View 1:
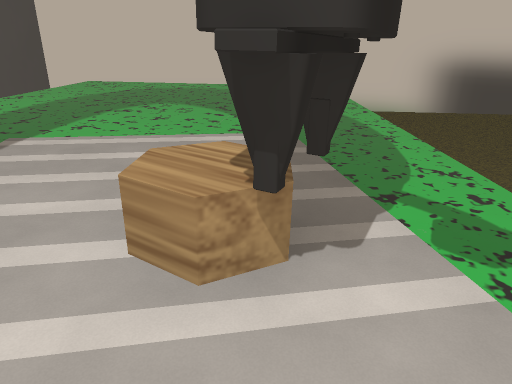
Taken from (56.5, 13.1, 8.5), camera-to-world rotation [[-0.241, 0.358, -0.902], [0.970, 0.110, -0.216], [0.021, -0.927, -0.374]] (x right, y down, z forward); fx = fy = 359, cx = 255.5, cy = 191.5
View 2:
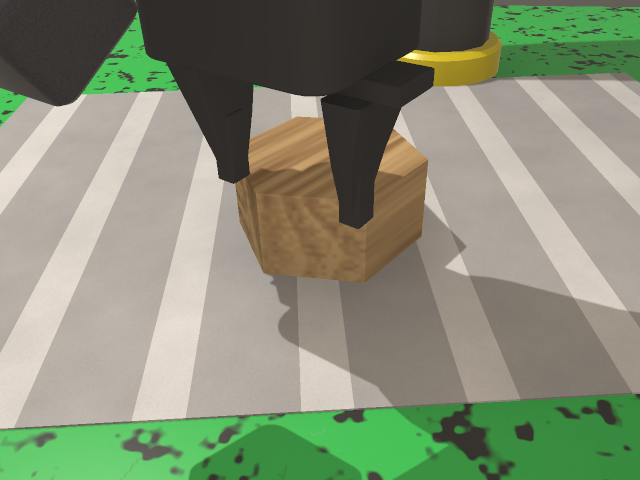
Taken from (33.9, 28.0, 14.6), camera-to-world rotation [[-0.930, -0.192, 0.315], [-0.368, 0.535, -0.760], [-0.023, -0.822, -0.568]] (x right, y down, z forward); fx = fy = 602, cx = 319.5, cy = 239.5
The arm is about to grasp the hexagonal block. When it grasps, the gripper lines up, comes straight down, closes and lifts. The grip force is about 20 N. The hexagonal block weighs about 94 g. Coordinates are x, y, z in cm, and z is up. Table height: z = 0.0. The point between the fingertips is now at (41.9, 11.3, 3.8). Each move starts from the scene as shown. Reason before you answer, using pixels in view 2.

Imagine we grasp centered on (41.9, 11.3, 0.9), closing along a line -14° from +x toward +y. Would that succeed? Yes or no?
Open fingertips: (249, 243) and (345, 283)
Their height above the table: 0.9 cm
Way in: a finger hits the hexagonal block at (248, 176).
Answer: No

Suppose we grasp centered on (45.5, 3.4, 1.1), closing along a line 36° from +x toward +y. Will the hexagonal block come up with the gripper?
Open fingertips: (247, 160) and (337, 147)
Their height above the table: 1.1 cm
Way in: clear.
Between the pads: nothing. They close 1.1 cm to the side of it.
Answer: No
